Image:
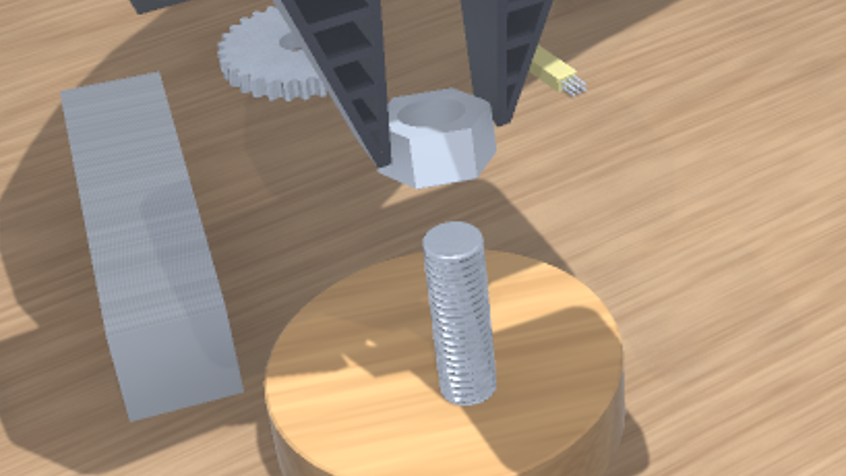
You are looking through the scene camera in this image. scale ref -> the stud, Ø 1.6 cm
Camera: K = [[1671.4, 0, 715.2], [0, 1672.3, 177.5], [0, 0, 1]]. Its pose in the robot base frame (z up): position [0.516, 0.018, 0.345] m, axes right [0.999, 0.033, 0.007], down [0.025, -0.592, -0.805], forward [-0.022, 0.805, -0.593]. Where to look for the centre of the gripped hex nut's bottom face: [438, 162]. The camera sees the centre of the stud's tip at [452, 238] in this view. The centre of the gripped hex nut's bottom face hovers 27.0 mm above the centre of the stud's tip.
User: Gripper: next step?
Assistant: Swing the gripped hex nut's top 10° toward the camera, pivoting on its leading end. Move the gripped hex nut 1.5 mm right and 3.6 mm away from the camera. Then slide it straight on.
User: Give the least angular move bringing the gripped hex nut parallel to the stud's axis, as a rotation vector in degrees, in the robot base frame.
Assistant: [9, 3, 0]
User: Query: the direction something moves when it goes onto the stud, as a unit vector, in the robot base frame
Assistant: [0.00, 0.00, -1.00]
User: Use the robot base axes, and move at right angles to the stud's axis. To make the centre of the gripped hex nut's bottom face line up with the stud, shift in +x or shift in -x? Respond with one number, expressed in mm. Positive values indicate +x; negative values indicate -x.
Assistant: 0.6
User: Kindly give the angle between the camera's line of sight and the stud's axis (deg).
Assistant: 52°
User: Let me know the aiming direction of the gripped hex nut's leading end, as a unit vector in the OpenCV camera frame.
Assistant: [0.04, 0.89, 0.45]
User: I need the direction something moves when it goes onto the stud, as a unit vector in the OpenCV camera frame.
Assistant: [-0.01, 0.81, 0.59]
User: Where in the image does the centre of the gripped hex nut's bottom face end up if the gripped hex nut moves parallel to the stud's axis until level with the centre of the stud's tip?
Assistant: [447, 247]
